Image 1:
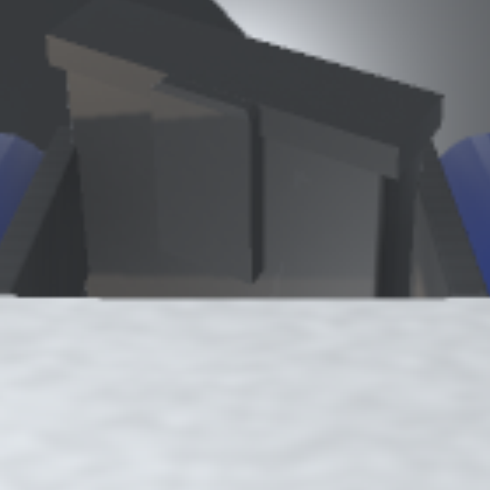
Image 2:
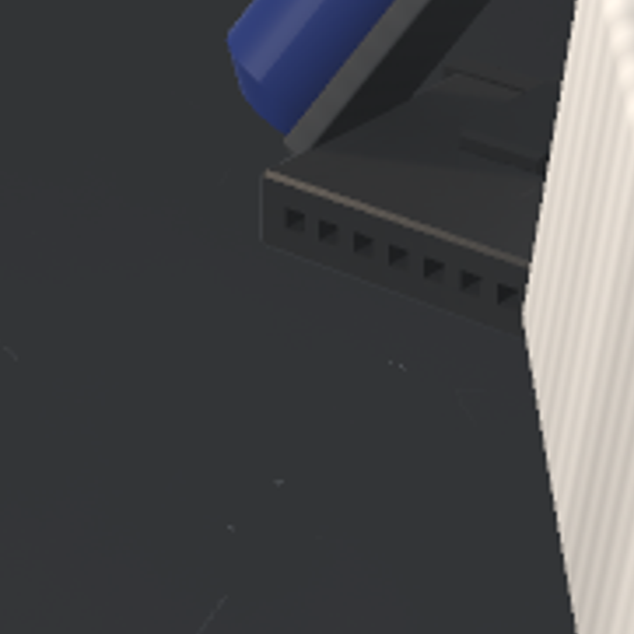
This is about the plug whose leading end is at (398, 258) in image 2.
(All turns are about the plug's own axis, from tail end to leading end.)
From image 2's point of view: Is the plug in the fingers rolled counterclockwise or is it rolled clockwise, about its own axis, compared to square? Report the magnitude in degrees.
30° counterclockwise

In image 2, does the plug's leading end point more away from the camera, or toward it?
toward
